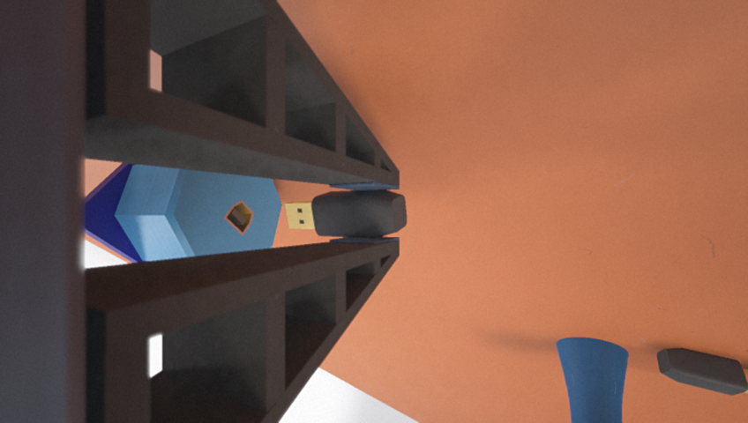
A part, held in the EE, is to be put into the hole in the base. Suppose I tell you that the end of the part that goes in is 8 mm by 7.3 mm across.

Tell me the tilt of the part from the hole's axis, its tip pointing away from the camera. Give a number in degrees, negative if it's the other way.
0
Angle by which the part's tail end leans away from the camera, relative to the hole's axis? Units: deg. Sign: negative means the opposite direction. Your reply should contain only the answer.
0
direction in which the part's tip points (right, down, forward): [-0.88, 0.00, 0.47]
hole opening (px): (240, 216)
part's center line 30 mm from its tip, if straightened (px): (377, 213)
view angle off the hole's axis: 39°
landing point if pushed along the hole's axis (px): (242, 213)
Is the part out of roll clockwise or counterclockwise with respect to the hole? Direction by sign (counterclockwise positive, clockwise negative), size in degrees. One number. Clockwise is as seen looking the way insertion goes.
-36
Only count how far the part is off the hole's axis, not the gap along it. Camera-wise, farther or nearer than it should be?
Farther
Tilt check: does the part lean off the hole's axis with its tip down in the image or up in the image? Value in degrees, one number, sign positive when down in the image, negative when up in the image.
0
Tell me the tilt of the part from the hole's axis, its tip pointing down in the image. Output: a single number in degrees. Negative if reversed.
0
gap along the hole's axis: 24 mm
